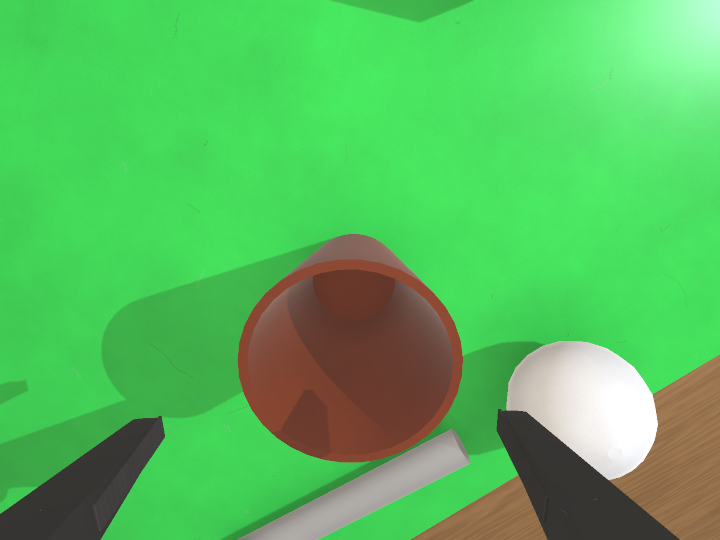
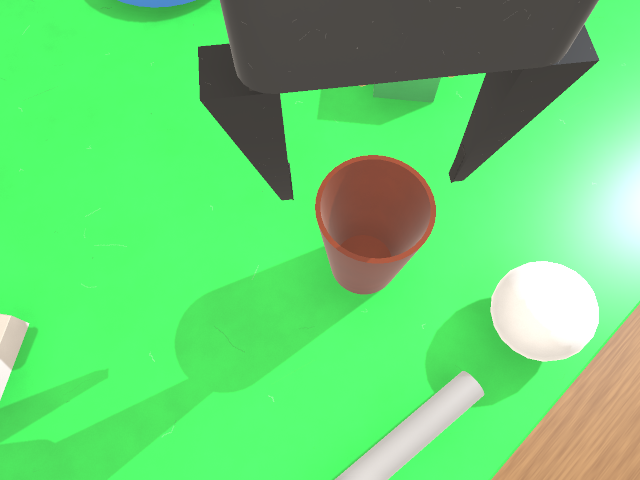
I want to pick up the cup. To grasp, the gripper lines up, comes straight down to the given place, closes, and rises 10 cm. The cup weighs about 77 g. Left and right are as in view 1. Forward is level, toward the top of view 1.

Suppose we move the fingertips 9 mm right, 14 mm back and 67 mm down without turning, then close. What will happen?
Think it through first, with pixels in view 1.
Open fingertips: (254, 358) and (467, 354)
Their height above the table: 71 mm
Way in: clear.
The fingers overlap it by 37 mm from their tips.
Width at the pads: 74 mm
Once gripped, the pads press on it about 10° from head-on.
Weight: about 77 g
Center of mass: (352, 310), 15 mm horizontally from the middle of where it's gripped
The pads can hold that.
Answer: It's held firmly, and lifts cleanly.

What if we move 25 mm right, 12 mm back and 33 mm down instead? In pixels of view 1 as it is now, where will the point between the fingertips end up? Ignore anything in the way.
(404, 396)

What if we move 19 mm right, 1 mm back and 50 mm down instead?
(385, 347)

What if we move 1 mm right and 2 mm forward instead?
(334, 418)

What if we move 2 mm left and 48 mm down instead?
(332, 347)
